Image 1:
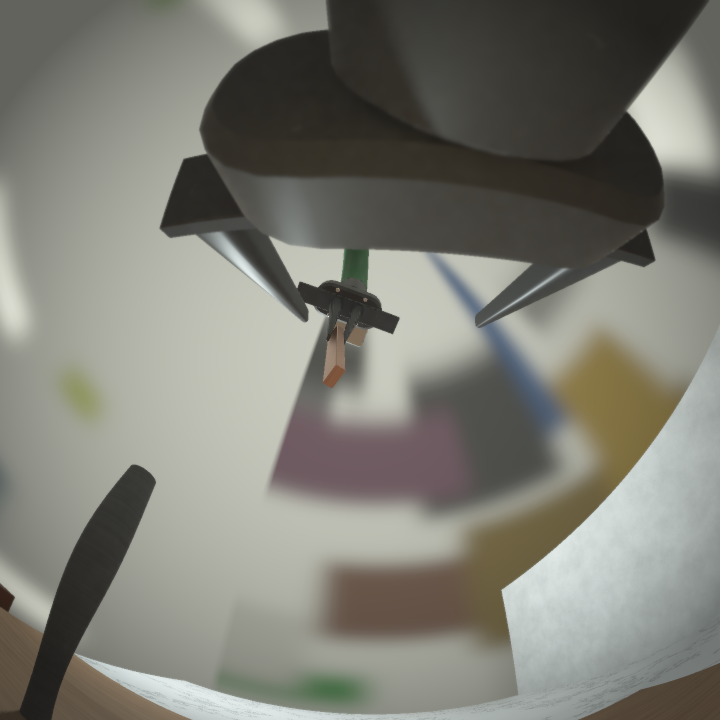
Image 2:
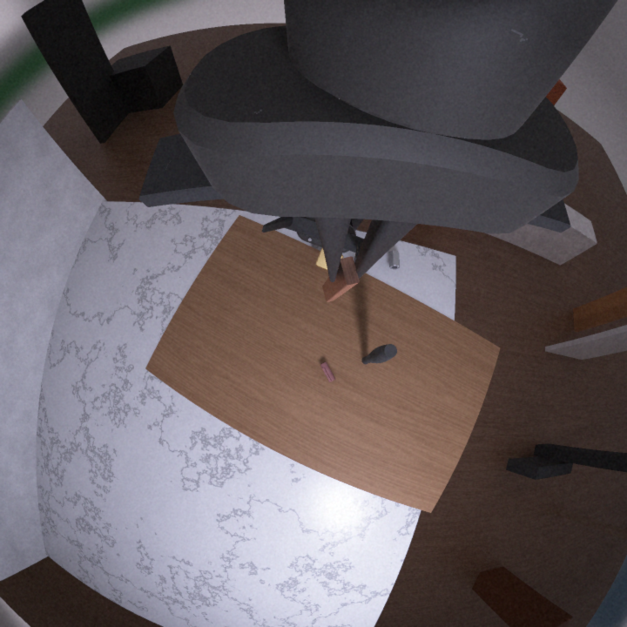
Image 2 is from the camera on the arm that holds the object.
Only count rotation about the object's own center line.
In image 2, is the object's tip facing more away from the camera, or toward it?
away
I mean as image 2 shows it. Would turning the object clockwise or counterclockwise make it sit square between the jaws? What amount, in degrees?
clockwise, 16°
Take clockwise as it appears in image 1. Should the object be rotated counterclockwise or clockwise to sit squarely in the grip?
counterclockwise
